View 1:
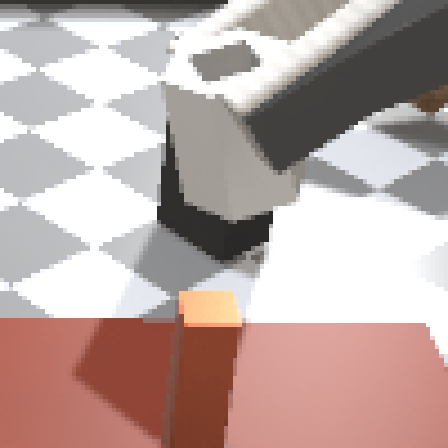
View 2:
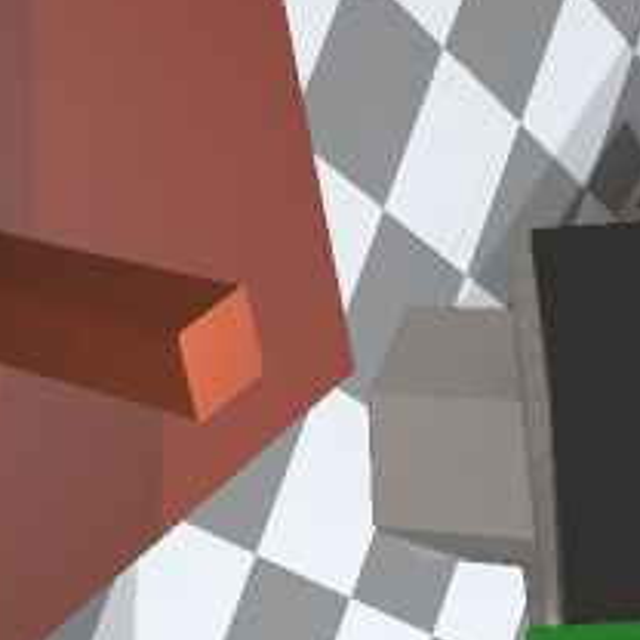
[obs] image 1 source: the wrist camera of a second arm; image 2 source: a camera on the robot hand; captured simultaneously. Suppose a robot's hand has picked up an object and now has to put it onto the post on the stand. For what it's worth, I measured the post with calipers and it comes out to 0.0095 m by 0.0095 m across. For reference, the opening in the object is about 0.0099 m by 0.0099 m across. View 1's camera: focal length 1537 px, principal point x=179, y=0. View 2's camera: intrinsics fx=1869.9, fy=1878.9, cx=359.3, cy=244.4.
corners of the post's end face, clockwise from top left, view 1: x=177, y=290, x=233, y=291, x=241, y=325, x=184, y=324

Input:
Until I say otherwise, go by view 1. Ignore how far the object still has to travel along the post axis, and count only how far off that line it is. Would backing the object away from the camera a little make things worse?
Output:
Yes

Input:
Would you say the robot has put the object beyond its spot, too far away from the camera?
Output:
Yes
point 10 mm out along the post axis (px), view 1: x=215, y=256
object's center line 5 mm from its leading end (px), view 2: x=469, y=435
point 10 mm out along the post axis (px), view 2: x=308, y=375
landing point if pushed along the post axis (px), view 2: x=196, y=375
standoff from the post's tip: 23.7 mm
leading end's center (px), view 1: x=246, y=184

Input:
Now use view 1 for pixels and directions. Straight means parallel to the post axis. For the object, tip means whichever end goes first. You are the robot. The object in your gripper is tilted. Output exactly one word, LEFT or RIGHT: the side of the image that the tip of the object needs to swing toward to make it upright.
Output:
LEFT

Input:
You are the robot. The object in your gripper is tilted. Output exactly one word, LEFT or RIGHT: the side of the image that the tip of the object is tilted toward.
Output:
RIGHT
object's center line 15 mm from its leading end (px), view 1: x=233, y=104
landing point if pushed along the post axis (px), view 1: x=230, y=307
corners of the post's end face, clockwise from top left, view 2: x=177, y=334, x=244, y=283, x=264, y=371, x=199, y=425

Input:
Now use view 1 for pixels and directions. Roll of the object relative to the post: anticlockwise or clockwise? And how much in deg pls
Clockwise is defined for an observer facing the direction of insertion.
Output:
anticlockwise, 9°

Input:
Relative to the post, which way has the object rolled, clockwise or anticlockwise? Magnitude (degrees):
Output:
anticlockwise, 9°
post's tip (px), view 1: x=209, y=307
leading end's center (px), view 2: x=411, y=432
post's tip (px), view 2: x=222, y=353

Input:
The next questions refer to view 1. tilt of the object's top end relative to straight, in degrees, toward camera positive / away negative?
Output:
+4°

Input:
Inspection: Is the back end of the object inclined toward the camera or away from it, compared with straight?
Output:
The back end is inclined 4° toward the camera.

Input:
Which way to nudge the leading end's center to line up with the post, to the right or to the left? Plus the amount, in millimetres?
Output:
left, 3.5 mm
